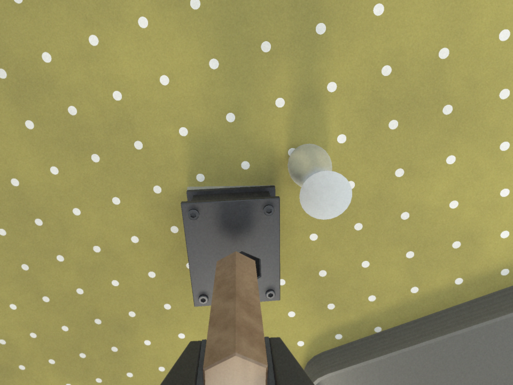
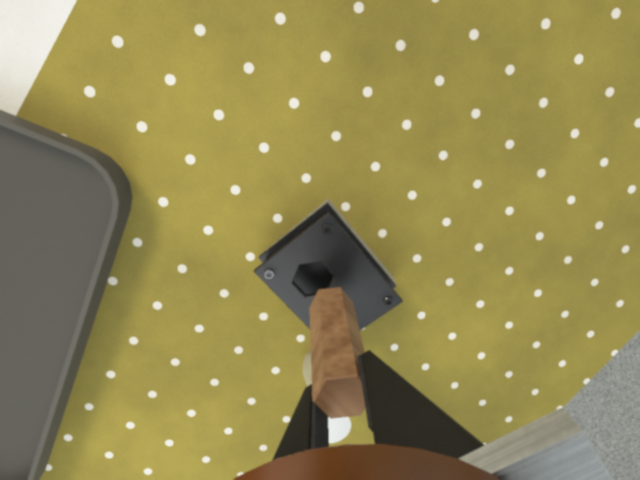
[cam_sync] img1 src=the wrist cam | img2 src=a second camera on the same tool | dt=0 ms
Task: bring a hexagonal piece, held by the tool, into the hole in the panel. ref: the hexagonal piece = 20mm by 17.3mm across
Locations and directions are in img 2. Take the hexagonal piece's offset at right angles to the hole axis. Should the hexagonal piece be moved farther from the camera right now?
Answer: No

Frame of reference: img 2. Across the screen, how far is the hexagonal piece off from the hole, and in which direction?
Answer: 8 mm to the right

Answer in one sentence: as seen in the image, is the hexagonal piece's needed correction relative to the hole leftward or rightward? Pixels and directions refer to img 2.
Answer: Its needed correction is leftward.

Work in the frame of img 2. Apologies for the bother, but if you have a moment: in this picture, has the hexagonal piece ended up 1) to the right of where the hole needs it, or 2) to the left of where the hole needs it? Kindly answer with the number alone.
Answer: 1

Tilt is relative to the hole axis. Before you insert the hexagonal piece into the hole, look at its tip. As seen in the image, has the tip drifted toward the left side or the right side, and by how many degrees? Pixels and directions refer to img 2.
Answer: The left side, 2 degrees

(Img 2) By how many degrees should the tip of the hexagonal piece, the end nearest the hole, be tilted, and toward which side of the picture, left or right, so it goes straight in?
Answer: 2° to the right

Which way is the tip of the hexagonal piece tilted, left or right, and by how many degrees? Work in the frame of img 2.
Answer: Left, 2 degrees

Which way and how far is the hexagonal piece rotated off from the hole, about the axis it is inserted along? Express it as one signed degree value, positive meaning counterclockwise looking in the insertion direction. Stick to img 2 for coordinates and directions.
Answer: -3°

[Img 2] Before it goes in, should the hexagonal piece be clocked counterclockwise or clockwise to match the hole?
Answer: counterclockwise

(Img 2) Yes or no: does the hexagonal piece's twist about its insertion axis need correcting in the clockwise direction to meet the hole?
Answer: No

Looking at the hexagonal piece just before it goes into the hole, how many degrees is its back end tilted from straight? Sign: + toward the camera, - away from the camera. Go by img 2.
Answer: -2°

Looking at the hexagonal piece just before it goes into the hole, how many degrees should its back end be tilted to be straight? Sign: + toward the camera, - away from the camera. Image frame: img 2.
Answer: +2°

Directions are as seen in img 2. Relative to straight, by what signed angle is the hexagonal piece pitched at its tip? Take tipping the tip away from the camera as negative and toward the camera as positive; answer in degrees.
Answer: +2°
